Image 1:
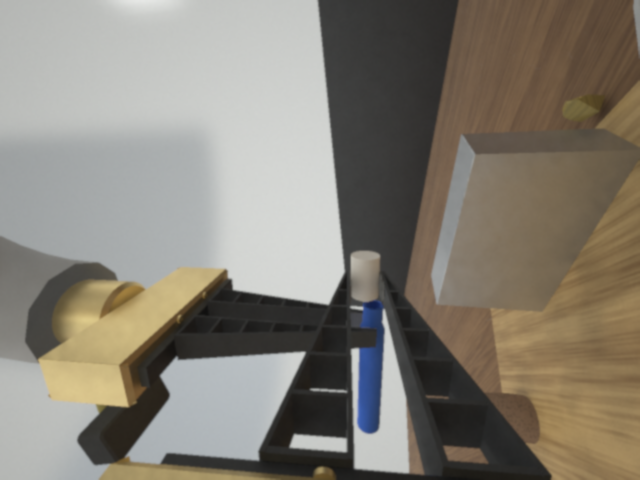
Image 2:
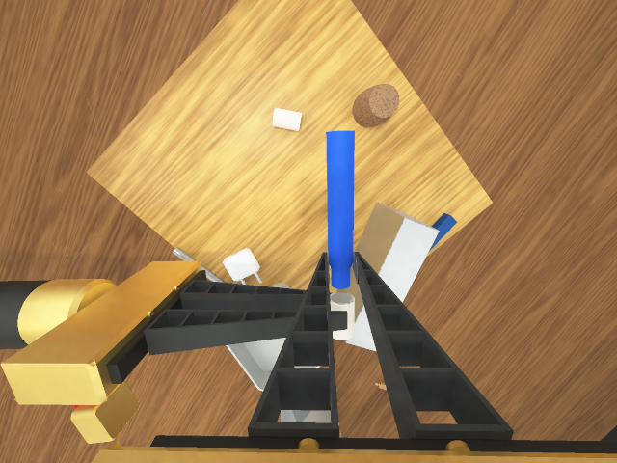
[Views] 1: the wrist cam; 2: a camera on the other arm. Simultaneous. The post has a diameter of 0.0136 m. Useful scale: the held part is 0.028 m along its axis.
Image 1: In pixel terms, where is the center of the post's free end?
(373, 304)
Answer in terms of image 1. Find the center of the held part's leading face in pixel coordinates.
(364, 295)
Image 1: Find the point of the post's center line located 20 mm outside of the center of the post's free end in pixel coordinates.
(374, 277)
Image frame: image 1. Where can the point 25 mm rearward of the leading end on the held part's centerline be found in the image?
(365, 259)
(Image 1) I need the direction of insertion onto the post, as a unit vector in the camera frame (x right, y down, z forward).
[0.02, 0.96, 0.27]
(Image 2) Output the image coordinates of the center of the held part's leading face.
(341, 297)
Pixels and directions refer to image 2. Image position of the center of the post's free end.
(340, 284)
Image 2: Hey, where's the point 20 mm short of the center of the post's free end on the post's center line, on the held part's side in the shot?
(340, 309)
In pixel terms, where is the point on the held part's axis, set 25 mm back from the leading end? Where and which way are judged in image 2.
(341, 328)
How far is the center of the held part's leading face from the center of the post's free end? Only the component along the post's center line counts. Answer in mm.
7.0 mm
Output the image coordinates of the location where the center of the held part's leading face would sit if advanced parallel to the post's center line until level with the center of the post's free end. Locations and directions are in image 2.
(341, 289)
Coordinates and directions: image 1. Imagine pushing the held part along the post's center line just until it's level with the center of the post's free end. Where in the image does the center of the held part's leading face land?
(364, 304)
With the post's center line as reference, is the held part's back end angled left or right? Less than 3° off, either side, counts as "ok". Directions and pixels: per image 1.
ok
